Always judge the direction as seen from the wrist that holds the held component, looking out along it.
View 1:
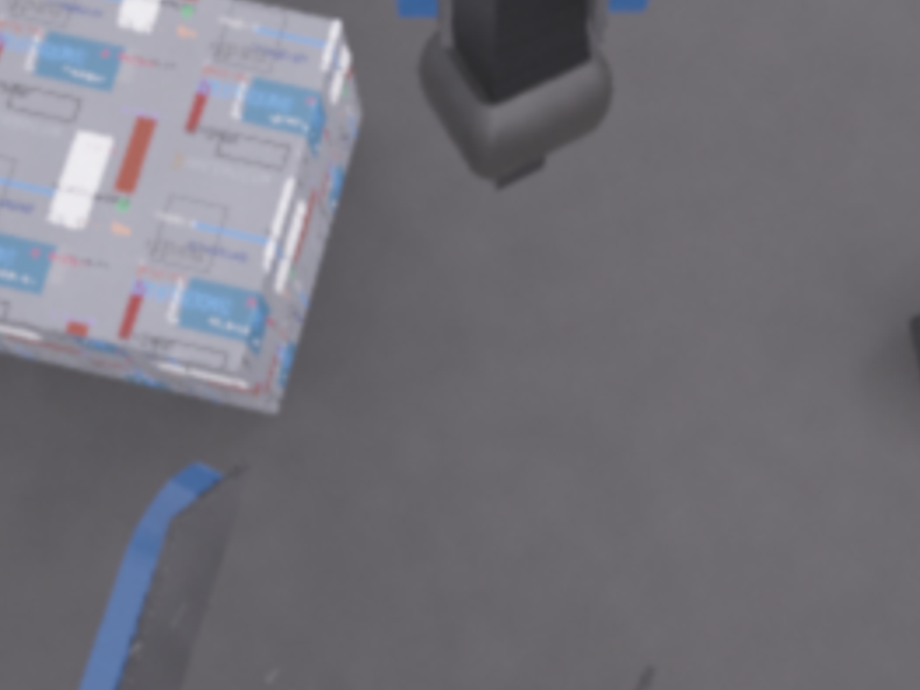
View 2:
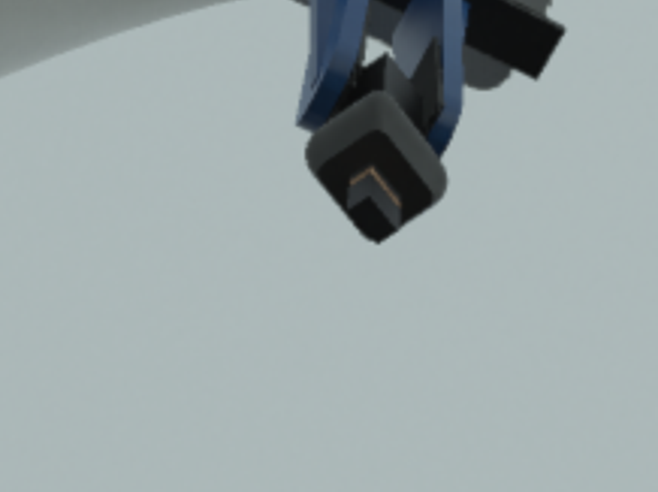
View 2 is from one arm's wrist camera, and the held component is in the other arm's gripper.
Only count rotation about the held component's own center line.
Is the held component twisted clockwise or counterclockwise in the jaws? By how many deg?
27° counterclockwise
